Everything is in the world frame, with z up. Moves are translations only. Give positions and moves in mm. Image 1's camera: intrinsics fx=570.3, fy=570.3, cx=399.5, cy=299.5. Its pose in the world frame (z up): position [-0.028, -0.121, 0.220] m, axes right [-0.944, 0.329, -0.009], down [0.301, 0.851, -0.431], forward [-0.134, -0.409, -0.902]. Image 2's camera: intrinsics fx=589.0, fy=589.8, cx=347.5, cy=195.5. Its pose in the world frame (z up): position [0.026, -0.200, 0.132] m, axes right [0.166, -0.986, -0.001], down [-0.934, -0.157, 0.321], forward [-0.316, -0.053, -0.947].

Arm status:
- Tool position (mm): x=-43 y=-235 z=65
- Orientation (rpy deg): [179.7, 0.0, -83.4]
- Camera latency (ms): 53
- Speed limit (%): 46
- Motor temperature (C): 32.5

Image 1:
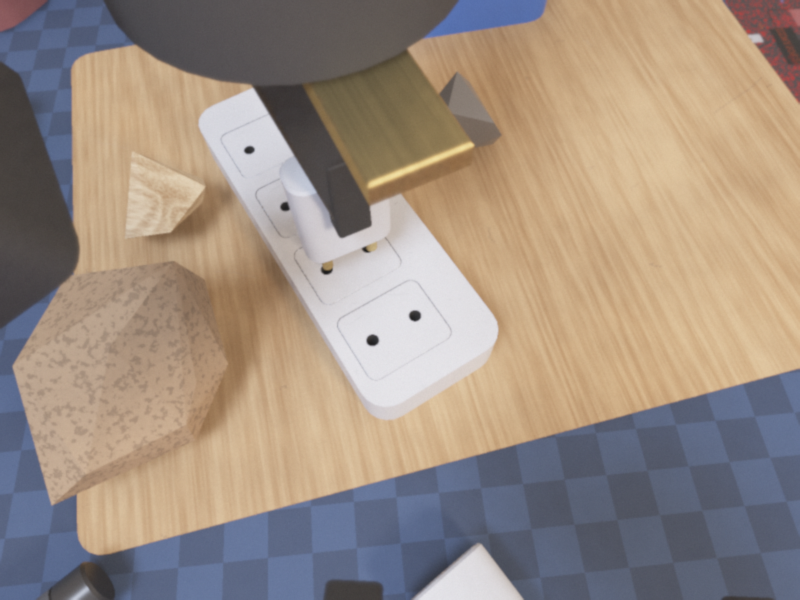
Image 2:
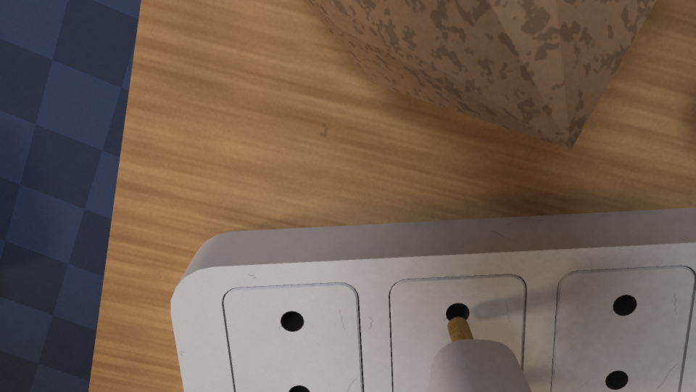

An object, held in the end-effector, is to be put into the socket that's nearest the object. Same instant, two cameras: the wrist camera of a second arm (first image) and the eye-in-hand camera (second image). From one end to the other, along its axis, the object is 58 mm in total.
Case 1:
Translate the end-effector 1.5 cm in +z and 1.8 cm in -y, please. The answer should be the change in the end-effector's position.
x=0 y=-18 z=15
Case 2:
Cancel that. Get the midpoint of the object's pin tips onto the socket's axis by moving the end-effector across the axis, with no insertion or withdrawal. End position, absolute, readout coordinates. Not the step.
x=-42 y=-236 z=65
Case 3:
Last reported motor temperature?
32.5 C
